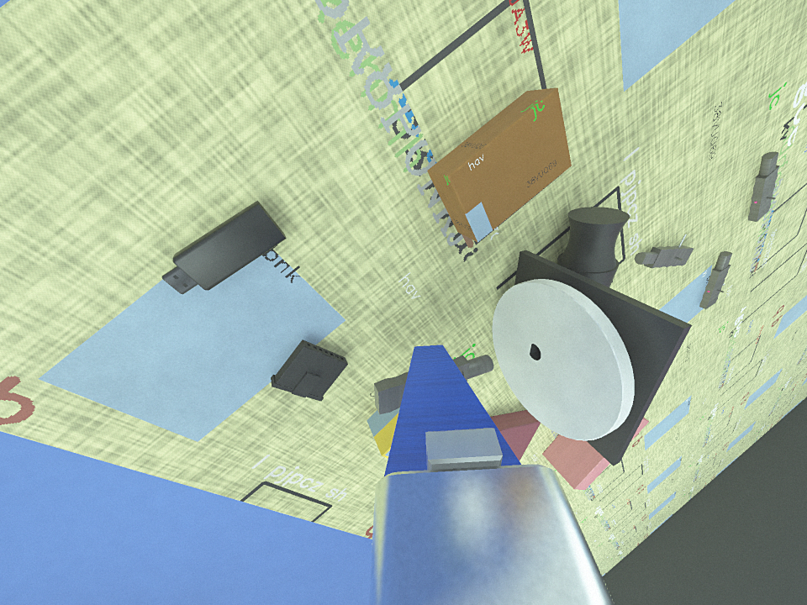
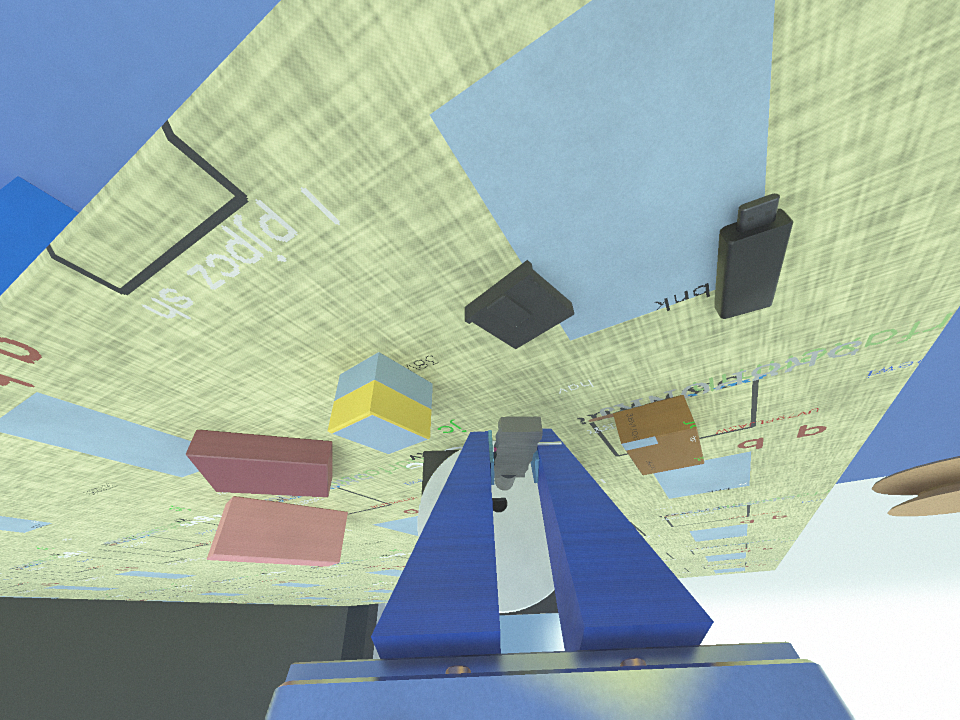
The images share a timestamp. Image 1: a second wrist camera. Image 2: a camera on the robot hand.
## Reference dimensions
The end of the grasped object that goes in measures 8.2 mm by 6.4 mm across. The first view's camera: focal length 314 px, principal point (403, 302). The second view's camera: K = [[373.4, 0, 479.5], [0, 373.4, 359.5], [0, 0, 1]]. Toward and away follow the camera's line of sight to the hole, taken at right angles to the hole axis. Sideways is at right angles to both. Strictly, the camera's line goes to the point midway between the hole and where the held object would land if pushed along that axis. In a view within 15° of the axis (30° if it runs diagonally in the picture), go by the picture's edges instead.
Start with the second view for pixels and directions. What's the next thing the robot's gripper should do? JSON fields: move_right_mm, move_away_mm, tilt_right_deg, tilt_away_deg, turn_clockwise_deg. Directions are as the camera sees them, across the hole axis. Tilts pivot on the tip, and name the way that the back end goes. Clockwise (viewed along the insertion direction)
{"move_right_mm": -1.1, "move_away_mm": -2.6, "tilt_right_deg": -3, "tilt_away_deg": -1, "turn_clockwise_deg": 0}
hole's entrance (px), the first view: (534, 351)
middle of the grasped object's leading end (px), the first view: (488, 362)
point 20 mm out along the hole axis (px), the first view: (501, 364)
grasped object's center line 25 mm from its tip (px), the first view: (442, 377)
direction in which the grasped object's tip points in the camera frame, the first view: [0.91, -0.20, 0.36]
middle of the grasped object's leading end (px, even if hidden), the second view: (504, 481)
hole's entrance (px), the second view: (498, 503)
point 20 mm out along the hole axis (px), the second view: (500, 491)
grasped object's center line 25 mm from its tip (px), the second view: (510, 460)
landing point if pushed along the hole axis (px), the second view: (501, 498)
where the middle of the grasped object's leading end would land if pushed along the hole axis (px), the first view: (531, 346)
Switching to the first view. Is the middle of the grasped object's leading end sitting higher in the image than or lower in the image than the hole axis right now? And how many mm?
2.8 mm higher
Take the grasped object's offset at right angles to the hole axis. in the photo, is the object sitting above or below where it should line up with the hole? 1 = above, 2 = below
1
